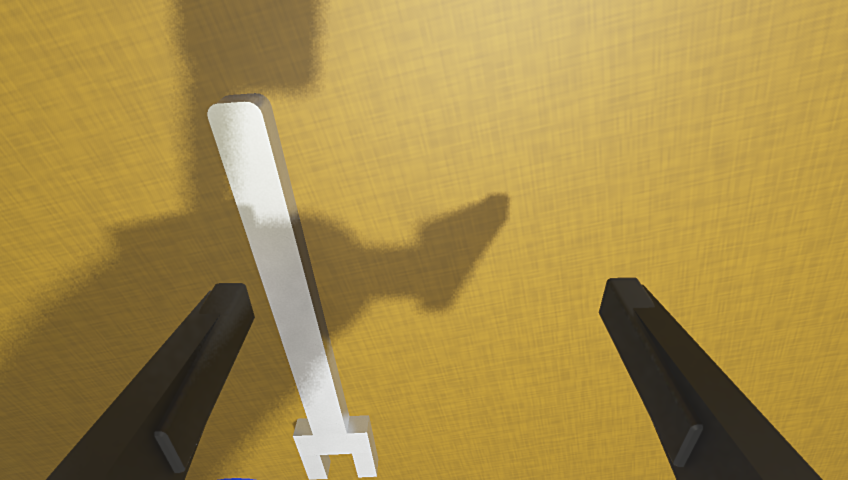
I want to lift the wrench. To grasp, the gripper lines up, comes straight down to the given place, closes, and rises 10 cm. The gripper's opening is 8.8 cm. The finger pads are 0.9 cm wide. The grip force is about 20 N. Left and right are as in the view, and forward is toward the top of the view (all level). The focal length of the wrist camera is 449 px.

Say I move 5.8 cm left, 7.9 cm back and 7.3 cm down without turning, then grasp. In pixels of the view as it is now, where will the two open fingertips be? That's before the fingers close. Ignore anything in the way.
(213, 329) and (395, 327)

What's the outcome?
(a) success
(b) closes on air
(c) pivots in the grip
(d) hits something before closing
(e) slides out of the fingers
a

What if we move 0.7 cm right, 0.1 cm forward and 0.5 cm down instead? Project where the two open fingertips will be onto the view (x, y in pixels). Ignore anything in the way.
(281, 285) and (621, 281)

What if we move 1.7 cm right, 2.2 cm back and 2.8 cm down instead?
(344, 296) and (610, 293)

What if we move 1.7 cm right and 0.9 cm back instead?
(324, 328) and (660, 323)

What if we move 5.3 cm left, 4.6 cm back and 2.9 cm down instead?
(156, 347) and (401, 344)

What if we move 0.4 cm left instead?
(234, 300) and (584, 296)

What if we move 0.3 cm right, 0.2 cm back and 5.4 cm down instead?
(308, 206) and (556, 202)

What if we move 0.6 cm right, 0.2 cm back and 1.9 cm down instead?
(292, 262) and (597, 258)

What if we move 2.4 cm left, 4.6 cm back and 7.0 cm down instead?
(269, 278) and (469, 275)
